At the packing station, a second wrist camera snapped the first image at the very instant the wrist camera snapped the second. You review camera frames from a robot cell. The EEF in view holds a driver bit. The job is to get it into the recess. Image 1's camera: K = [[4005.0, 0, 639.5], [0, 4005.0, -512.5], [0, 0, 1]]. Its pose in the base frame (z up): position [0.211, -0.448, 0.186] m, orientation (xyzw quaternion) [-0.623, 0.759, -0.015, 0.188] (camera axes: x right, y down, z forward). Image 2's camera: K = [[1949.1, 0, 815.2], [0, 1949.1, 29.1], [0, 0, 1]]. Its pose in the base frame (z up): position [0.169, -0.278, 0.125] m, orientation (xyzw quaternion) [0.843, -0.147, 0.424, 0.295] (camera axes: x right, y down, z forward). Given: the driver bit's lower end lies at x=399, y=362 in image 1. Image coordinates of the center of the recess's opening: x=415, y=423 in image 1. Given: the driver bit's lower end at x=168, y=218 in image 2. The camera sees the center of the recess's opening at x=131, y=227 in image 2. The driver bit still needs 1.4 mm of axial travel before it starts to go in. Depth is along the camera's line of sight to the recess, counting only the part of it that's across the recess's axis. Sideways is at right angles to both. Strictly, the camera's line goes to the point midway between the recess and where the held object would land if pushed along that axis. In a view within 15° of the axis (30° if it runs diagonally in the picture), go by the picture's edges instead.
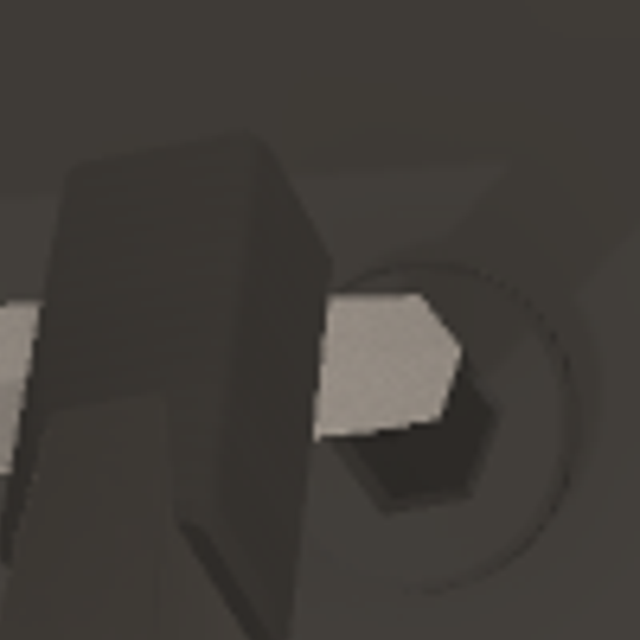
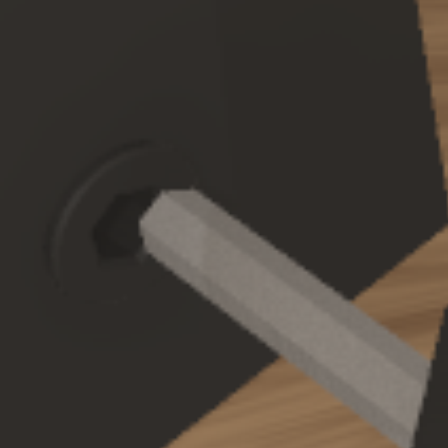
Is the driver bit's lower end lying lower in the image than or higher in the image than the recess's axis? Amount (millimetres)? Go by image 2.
2.3 mm higher
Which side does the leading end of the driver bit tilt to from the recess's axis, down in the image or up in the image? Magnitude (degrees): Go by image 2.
3° up
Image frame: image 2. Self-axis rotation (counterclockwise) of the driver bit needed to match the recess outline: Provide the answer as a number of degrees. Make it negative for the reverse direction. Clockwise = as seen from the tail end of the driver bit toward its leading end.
0
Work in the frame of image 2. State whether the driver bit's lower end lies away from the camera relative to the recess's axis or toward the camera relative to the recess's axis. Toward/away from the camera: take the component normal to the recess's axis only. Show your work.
Image 2: leading end at x=168, y=218, recess at x=131, y=227
Image 1: leading end at x=399, y=362, recess at x=415, y=423
Let g be the gap along the axis, d the offset away from image 2's camera, and s the offset downward in image 2
s ≈ -2.3 mm
In image 2 it looks 1.9 mm out along the axis: 0.75 g + 0.67 d + 0.01 s = 1.9
In image 1 it looks 1.1 mm out along the axis: 0.32 g - 0.68 d - 0.66 s = 1.1
Solving: g = 1.4 mm, d = 1.3 mm
Answer: Away
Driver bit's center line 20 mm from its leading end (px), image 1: x=228, y=374
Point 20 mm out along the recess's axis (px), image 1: x=256, y=403
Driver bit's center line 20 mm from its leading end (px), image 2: x=317, y=330
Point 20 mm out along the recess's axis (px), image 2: x=295, y=336
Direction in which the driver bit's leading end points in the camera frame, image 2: [-0.76, -0.38, 0.53]
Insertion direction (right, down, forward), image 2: [-0.80, -0.37, 0.47]
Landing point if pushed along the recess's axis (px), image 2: x=157, y=211
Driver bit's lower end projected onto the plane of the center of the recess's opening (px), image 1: x=409, y=364
